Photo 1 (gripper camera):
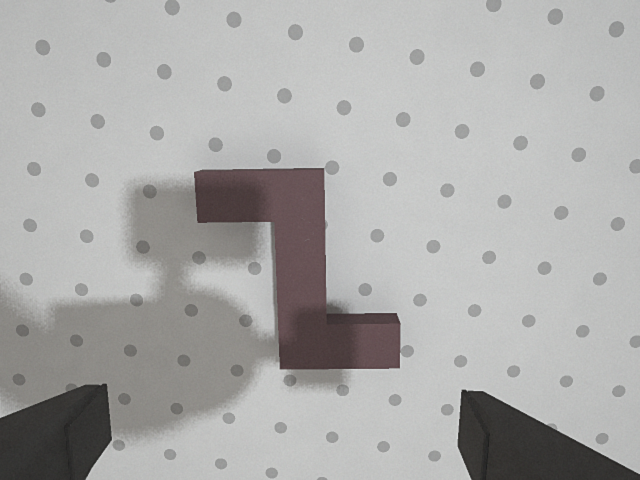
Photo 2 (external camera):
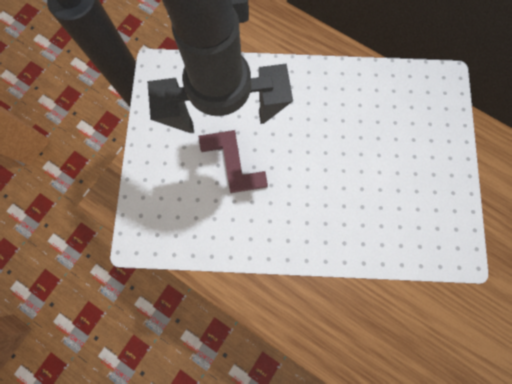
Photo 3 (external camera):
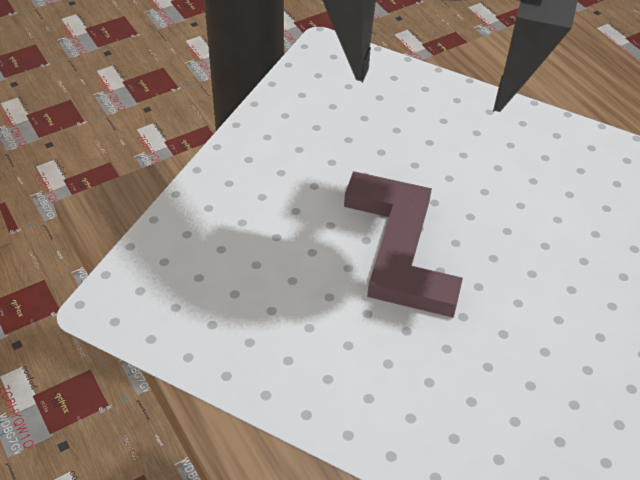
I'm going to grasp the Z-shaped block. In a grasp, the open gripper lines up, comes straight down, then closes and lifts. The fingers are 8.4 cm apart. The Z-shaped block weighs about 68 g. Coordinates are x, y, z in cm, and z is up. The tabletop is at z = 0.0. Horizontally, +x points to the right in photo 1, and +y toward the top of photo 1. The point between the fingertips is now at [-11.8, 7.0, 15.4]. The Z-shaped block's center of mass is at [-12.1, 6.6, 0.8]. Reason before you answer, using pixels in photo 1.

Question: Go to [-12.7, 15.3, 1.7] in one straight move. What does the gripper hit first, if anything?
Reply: Path of the gripper's tip: [283, 414] to [286, 98]
Height above the table: 15.4 cm to 1.7 cm
Nothing is in the way.
Answer: Nothing
